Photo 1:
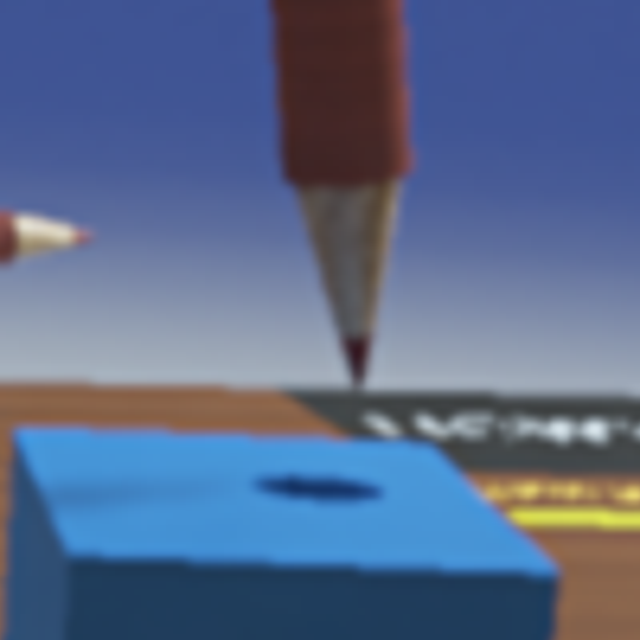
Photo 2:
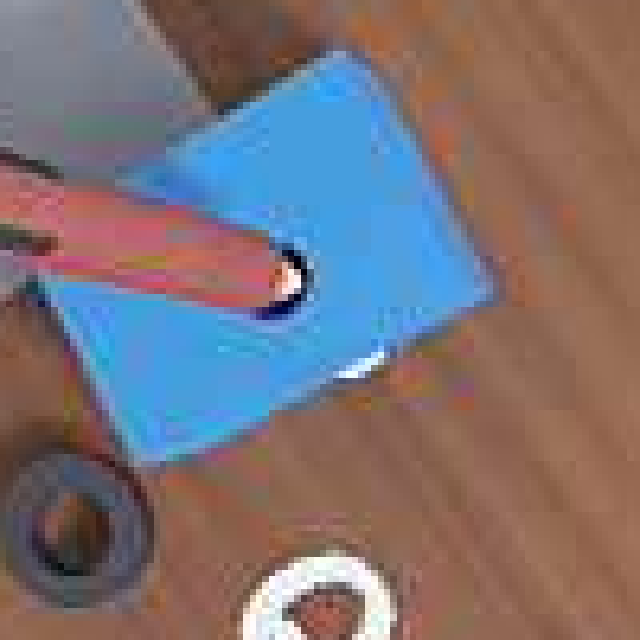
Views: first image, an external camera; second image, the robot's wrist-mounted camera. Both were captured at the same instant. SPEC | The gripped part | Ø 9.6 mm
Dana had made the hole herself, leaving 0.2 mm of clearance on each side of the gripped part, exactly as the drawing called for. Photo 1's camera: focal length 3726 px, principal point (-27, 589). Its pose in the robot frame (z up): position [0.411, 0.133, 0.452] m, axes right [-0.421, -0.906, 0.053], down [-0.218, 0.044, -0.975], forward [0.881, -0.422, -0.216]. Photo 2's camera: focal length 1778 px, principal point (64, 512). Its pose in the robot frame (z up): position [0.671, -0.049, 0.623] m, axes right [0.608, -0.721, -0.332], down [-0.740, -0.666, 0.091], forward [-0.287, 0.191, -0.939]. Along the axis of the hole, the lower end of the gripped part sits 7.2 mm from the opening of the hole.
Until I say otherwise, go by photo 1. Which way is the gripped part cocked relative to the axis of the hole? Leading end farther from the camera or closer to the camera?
Farther

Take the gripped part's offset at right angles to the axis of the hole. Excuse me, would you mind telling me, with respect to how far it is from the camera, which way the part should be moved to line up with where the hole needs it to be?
Nearer the camera

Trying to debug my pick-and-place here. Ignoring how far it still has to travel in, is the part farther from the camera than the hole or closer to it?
Farther

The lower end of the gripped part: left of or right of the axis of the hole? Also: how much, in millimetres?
2.5 mm right

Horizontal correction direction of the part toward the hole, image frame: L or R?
L

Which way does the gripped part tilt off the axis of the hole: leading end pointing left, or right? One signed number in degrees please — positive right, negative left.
+7

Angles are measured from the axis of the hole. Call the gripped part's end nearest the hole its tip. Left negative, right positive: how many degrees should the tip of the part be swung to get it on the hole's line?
-7°
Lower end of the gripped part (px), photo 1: (358, 383)
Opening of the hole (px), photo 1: (316, 488)
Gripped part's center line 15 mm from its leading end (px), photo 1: (347, 188)
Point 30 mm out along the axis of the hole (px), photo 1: (347, 79)
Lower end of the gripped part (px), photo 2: (301, 285)
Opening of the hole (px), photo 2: (271, 280)
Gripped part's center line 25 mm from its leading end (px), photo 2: (213, 262)
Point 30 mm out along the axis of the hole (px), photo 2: (210, 272)
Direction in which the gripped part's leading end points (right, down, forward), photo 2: [0.50, -0.01, 0.87]
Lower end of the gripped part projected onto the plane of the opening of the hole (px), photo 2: (313, 287)
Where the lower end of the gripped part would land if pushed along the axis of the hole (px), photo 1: (351, 478)
